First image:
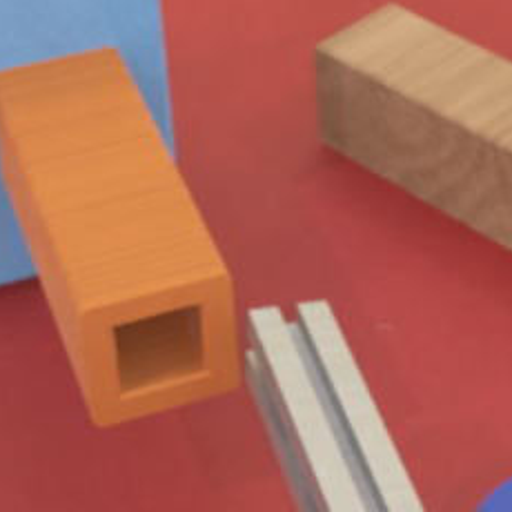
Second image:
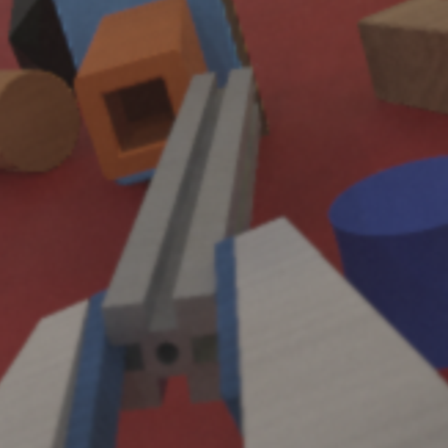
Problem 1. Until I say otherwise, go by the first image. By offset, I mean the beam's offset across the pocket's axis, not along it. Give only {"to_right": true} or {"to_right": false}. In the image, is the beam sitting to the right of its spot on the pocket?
{"to_right": true}
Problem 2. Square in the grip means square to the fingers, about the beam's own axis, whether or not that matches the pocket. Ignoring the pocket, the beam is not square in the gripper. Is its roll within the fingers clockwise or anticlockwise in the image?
Clockwise
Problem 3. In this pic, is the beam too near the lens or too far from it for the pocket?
Too far
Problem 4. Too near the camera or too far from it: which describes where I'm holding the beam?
Too far from it.
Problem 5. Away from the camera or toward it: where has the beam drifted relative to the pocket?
Away from it
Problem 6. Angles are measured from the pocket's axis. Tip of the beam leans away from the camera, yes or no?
Yes
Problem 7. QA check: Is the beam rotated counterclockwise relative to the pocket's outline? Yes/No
No
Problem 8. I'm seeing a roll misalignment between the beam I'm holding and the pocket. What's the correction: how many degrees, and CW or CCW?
7° CCW
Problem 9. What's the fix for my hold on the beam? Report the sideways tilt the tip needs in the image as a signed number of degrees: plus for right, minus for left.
-3°
